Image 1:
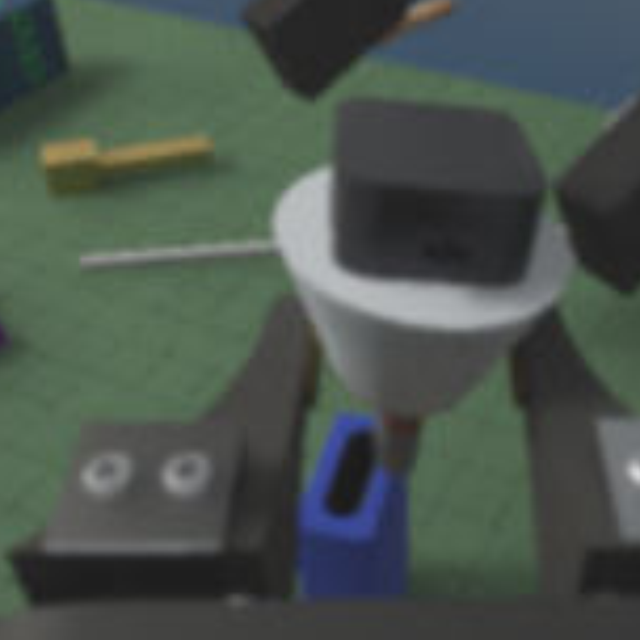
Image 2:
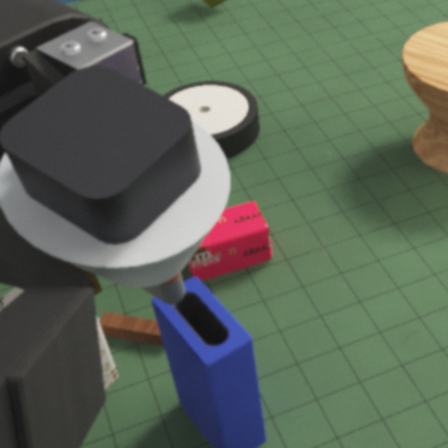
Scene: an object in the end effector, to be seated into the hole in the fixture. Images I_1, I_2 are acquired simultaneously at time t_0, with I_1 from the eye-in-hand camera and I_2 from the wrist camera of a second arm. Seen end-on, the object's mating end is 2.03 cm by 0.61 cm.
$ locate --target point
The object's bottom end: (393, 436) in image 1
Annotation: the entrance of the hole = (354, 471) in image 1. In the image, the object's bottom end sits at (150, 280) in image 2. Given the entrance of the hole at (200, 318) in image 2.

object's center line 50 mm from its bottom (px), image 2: (97, 131)
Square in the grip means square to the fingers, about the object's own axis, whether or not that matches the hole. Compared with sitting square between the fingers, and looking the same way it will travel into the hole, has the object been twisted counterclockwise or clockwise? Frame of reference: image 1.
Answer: counterclockwise
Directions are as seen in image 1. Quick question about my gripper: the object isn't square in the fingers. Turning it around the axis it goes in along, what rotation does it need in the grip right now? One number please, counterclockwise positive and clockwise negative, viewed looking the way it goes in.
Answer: -4°
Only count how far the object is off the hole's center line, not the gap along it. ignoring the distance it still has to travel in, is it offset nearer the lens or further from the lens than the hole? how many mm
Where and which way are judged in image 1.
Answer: nearer the lens, 6.8 mm
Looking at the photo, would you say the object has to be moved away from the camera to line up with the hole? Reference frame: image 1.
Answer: Yes
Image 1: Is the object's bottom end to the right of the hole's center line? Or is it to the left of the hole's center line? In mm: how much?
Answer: right, 6.8 mm
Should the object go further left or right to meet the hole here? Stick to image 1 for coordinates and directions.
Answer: left
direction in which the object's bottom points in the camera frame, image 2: [0.00, 0.58, 0.81]
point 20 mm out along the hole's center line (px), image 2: (188, 263)
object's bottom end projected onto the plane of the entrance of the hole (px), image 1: (394, 499)
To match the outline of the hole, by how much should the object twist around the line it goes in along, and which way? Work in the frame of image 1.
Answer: Clockwise, 17°.
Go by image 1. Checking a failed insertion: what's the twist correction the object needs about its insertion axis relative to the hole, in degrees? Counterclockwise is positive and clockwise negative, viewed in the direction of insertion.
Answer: -17°
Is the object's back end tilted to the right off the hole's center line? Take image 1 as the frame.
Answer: yes
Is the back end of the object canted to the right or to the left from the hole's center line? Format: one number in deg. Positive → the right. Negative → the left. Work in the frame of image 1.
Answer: 7
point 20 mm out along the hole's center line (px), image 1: (349, 390)
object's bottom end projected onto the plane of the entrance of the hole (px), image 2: (162, 323)
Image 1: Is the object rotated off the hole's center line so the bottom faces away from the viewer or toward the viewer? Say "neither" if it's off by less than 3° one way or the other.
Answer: toward
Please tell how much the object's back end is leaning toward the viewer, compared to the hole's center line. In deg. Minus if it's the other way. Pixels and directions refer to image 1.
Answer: -6
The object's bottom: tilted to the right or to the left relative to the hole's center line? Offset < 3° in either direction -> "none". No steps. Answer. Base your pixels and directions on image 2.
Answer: none
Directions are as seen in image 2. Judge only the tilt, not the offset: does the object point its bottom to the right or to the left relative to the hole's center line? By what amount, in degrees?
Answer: right, 2°
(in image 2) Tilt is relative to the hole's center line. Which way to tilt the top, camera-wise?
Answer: Away from the camera.
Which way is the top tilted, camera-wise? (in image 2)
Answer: Toward the camera.
